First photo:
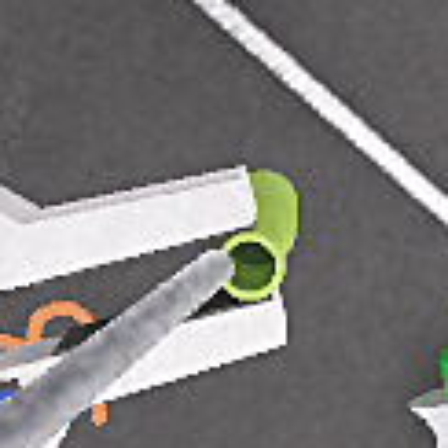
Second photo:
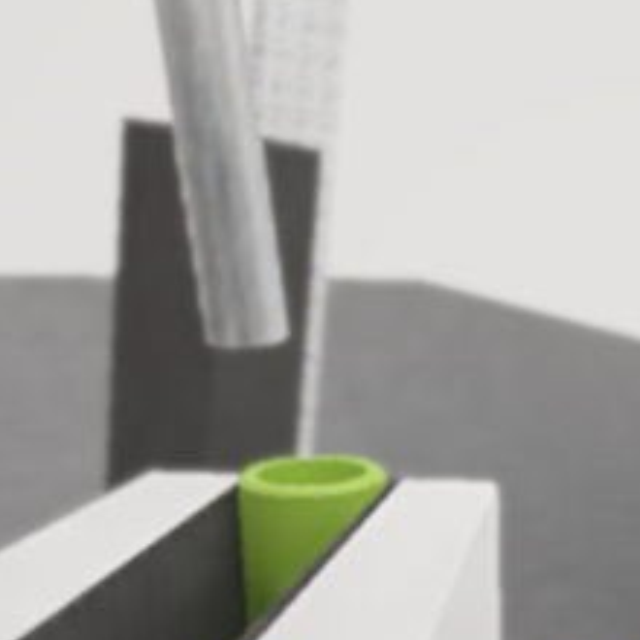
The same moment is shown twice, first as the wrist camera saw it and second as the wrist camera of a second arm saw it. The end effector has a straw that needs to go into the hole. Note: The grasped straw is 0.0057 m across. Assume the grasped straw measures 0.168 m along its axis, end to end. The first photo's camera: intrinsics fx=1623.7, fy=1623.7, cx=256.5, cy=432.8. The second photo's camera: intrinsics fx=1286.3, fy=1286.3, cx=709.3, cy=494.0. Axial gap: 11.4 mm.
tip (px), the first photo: (216, 267)
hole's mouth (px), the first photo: (250, 266)
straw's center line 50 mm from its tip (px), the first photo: (148, 321)
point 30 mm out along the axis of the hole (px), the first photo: (243, 297)
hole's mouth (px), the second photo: (312, 472)
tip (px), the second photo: (247, 337)
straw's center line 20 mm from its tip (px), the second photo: (205, 53)
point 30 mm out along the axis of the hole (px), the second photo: (289, 78)
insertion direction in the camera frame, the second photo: [-0.03, 0.96, 0.27]
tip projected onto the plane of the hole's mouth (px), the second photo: (258, 485)
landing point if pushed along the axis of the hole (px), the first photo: (220, 256)
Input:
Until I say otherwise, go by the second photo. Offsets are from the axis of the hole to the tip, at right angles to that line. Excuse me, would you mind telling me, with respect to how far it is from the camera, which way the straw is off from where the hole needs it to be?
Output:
Too near the camera
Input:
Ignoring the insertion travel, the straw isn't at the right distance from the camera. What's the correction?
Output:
Move it farther from the camera.
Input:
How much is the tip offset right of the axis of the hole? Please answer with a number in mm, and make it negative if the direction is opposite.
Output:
-4.1
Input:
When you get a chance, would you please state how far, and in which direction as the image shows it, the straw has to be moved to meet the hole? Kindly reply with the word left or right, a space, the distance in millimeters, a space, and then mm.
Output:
right 4.1 mm
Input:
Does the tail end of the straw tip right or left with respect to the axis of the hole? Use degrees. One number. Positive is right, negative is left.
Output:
-4
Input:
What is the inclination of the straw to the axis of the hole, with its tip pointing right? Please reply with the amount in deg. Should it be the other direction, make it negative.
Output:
4
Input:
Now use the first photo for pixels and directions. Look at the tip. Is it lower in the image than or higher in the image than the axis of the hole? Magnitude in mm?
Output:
higher, 1.6 mm
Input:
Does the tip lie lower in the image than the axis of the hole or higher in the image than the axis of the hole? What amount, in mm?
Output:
higher, 1.6 mm
